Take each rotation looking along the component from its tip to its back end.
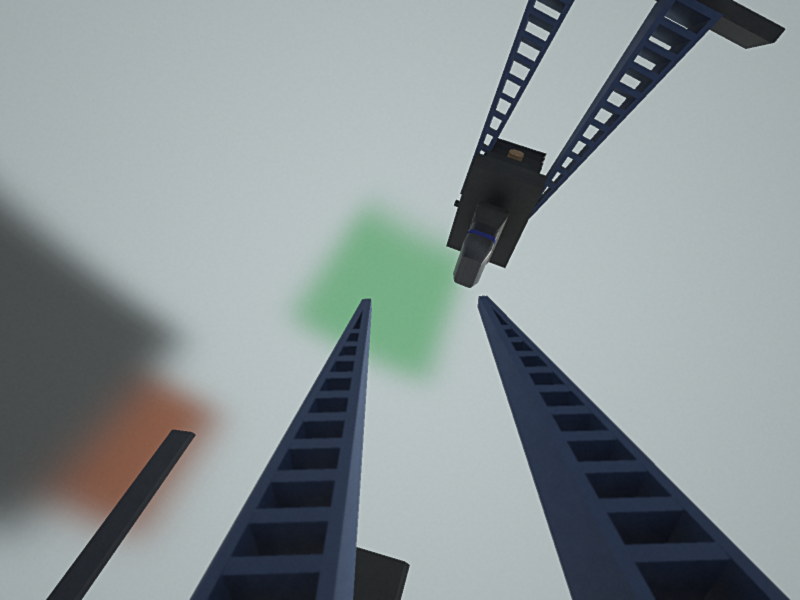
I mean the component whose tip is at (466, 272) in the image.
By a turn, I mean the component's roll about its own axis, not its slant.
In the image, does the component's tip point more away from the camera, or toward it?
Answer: Toward

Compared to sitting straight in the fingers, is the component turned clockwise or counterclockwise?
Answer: Counterclockwise
